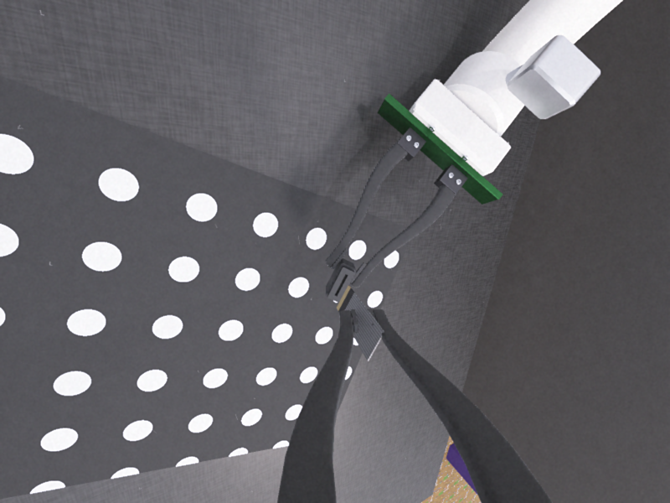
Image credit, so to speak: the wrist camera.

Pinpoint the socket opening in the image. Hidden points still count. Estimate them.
x=341, y=285

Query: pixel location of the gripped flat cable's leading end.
x=343, y=296

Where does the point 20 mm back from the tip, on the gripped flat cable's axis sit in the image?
x=354, y=313

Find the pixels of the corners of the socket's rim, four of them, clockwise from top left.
x=345, y=274, x=347, y=275, x=336, y=296, x=334, y=295

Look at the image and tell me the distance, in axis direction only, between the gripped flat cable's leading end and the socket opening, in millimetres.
23.4

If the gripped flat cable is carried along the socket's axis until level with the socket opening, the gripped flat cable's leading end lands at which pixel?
x=341, y=285

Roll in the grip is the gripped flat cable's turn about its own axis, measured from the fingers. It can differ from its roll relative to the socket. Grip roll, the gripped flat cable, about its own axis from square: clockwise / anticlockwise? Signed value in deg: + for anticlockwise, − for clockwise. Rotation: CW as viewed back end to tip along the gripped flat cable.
-29

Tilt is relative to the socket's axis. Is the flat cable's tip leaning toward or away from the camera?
It's leaning toward the camera.

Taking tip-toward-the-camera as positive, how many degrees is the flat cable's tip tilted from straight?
10 degrees

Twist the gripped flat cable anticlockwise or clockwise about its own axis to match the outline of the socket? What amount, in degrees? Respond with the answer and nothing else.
0 deg

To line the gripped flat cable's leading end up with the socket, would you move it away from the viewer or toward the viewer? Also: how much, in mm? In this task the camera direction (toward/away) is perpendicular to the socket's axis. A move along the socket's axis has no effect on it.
0.0 mm
